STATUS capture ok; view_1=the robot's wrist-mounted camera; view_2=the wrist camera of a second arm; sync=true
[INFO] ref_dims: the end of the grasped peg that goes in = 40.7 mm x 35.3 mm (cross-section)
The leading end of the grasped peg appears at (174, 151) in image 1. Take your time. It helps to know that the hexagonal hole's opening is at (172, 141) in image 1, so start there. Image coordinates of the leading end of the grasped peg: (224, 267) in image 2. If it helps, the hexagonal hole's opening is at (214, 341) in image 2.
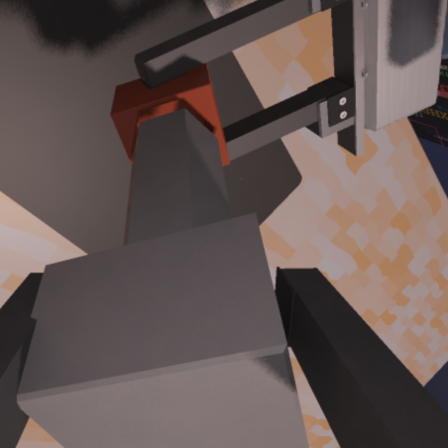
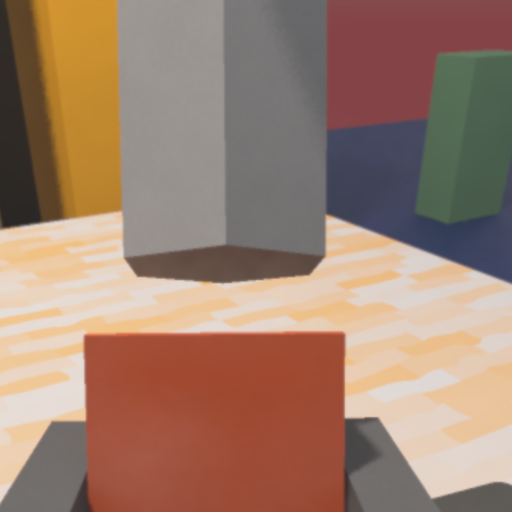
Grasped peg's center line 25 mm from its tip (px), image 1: (174, 181)
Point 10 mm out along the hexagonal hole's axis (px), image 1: (172, 151)
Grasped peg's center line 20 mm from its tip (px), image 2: (222, 157)
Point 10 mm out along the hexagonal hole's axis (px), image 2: (214, 288)
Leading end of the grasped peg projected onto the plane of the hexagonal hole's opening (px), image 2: (224, 341)
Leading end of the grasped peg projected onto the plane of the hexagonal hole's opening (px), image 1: (173, 136)
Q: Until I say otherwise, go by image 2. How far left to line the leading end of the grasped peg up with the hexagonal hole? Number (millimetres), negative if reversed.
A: 1.9
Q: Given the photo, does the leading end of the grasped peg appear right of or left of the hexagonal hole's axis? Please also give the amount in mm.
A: 1.9 mm right
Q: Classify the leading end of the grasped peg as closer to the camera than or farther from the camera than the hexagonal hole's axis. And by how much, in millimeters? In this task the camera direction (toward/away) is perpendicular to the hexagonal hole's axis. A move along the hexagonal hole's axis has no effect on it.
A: 1.1 mm closer
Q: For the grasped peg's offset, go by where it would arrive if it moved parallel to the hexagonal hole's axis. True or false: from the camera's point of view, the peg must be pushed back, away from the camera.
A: True
